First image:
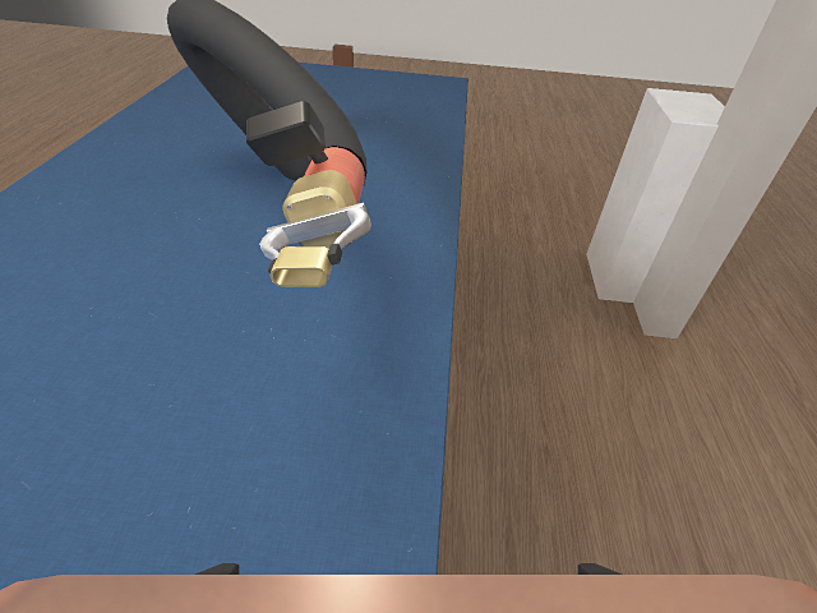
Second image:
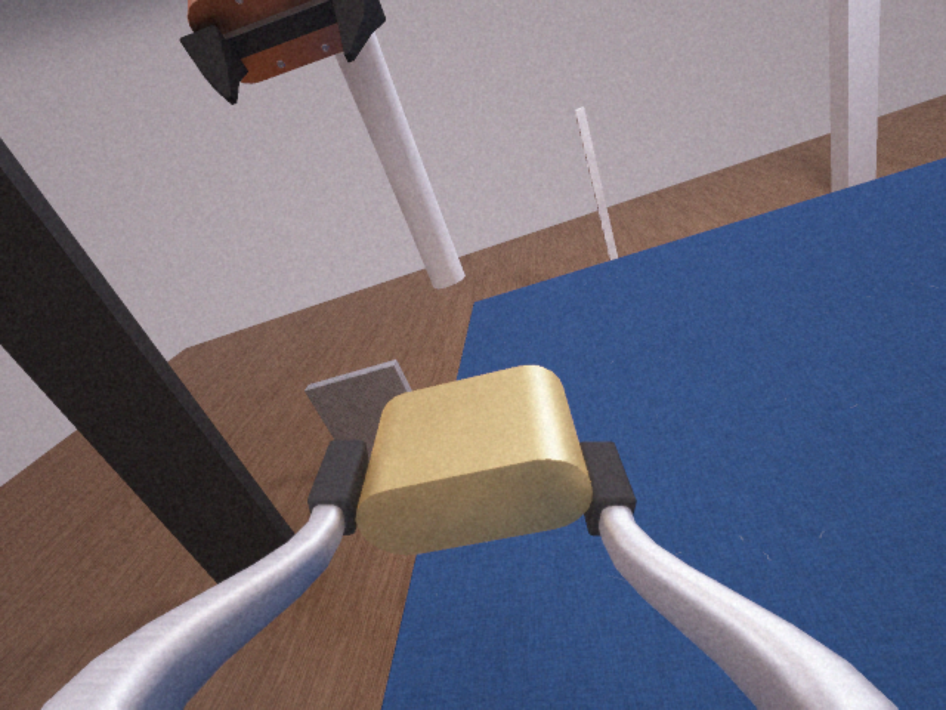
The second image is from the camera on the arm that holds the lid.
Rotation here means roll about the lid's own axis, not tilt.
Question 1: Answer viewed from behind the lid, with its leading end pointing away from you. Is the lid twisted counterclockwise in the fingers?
Yes

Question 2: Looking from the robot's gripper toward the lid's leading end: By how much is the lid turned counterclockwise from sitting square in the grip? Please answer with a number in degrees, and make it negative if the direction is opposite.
15.9

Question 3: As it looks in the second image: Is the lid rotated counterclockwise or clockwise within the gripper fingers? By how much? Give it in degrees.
Counterclockwise, 15.9°
